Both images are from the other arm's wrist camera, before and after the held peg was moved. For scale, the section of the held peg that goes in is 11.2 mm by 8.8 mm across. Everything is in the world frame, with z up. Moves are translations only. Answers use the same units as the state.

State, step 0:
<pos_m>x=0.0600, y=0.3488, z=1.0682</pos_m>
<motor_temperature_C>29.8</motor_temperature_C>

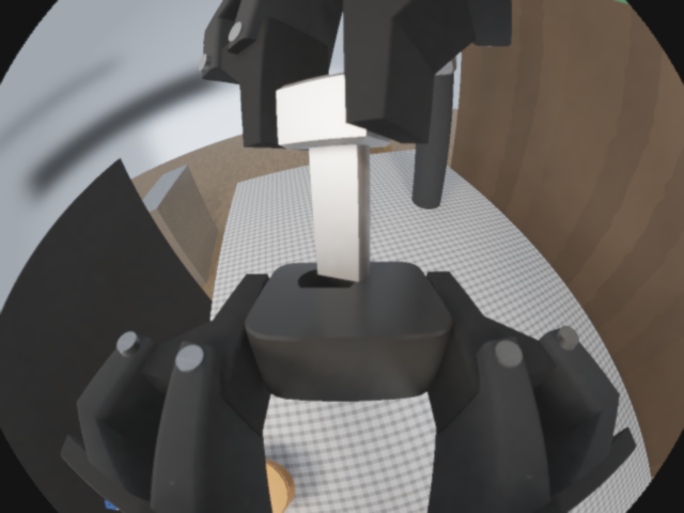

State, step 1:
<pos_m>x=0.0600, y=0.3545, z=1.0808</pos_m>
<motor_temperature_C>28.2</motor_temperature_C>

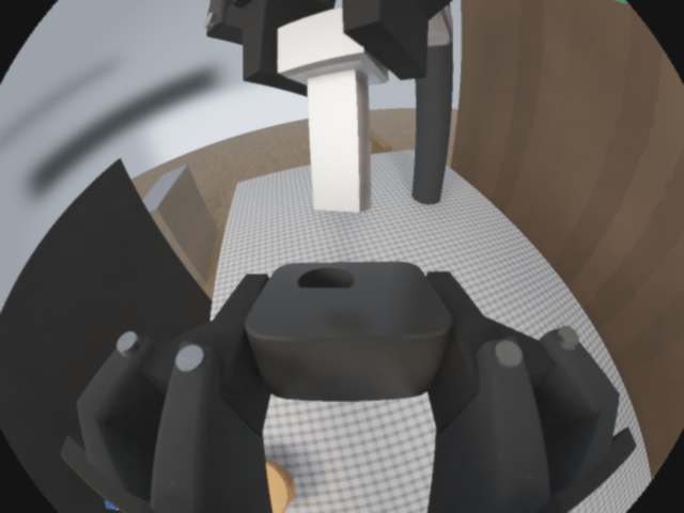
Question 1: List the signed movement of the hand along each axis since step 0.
x=0.0000, y=0.0057, z=0.0126

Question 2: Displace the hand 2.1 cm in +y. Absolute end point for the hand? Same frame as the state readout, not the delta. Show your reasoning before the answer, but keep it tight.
Now at x=0.0600, y=0.3545, z=1.0808
Move by x=0.0000, y=0.0210, z=0.0000
x: 0.0600 + 0.0000 = 0.0600
y: 0.3545 + 0.0210 = 0.3755
z: 1.0808 + 0.0000 = 1.0808
Answer: x=0.0600, y=0.3755, z=1.0808
